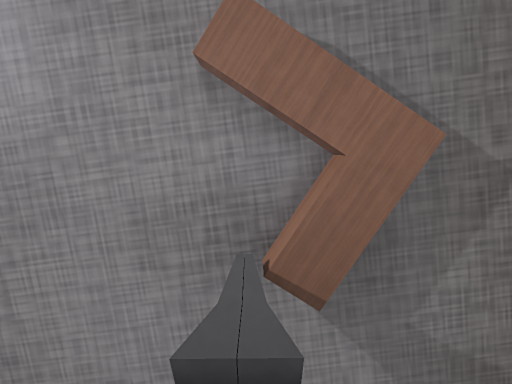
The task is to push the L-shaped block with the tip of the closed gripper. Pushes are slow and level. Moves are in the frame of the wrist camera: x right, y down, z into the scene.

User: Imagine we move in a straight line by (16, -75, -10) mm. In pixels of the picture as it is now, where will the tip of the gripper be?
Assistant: (292, 46)

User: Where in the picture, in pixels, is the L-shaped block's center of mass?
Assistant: (320, 149)

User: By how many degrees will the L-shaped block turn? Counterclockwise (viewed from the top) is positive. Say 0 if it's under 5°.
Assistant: -24
